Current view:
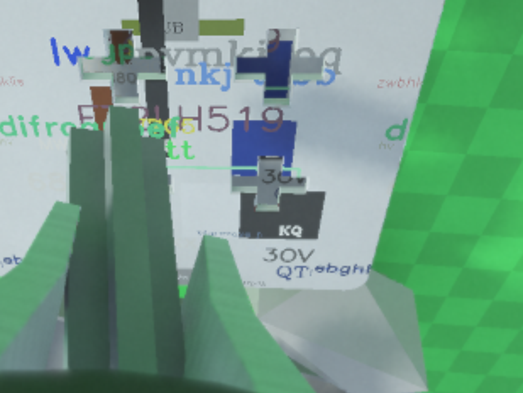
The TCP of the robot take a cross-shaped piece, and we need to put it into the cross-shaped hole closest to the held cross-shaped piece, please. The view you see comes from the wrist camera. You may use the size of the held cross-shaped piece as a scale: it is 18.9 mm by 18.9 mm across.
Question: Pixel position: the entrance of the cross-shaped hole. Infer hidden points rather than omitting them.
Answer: (122, 69)

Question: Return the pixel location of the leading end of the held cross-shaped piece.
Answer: (115, 143)

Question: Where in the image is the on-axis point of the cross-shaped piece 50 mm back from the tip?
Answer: (124, 359)

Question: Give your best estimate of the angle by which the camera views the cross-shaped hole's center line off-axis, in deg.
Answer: 36 degrees

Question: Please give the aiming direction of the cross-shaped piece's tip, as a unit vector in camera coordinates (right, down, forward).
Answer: [-0.07, -0.81, 0.58]

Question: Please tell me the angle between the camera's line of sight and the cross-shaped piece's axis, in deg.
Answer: 43 degrees

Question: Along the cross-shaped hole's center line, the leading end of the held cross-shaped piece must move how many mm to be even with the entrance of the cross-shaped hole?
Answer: 25 mm

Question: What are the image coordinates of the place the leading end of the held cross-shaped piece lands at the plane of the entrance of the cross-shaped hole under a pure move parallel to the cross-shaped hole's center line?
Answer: (128, 69)

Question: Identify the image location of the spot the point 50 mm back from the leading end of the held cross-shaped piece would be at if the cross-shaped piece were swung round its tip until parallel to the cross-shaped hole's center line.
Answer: (78, 351)

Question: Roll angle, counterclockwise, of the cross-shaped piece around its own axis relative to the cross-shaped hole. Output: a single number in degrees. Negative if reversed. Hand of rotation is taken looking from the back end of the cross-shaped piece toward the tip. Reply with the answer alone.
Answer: -16

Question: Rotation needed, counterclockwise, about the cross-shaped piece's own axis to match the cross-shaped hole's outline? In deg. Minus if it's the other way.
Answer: +16

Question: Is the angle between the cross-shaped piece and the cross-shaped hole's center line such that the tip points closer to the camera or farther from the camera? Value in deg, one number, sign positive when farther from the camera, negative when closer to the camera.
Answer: -1

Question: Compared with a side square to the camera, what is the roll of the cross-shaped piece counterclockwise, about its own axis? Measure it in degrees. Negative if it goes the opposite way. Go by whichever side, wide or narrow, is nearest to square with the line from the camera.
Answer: -12

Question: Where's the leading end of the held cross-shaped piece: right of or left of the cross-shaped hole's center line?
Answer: right

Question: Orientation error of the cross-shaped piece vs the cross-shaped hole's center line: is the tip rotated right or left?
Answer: left

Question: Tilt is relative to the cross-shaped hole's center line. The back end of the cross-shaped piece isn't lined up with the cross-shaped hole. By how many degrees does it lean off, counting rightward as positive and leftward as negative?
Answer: +9°
